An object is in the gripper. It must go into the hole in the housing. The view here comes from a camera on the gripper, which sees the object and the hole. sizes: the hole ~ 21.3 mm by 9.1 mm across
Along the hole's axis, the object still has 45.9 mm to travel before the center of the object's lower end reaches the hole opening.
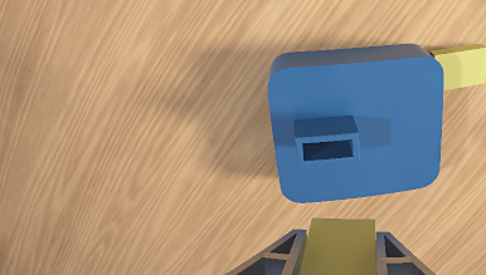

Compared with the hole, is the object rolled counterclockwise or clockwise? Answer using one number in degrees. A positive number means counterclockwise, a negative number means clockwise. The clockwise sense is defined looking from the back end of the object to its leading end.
-2

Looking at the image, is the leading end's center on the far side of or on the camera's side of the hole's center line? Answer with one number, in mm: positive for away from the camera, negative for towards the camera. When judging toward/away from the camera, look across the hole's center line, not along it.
4.1

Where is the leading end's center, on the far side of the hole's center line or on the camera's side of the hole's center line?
far side

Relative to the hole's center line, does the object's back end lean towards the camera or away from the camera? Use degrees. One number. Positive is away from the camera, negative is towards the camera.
-7

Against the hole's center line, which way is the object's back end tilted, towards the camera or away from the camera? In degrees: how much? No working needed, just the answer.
towards, 7 degrees

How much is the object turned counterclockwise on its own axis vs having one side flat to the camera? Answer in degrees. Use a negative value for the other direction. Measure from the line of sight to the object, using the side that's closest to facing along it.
5

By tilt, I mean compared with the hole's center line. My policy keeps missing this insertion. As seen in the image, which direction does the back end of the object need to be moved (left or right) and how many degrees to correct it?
Right, 10 degrees

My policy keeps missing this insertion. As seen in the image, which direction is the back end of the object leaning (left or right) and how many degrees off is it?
Left, 10 degrees
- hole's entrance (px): (328, 150)
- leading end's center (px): (343, 228)
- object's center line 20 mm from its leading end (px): (340, 266)
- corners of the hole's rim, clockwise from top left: (301, 143), (352, 139), (353, 156), (303, 161)
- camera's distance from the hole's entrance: 17.4 cm
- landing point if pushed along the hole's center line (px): (329, 158)
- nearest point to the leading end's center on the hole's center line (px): (342, 219)
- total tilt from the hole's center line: 12 degrees
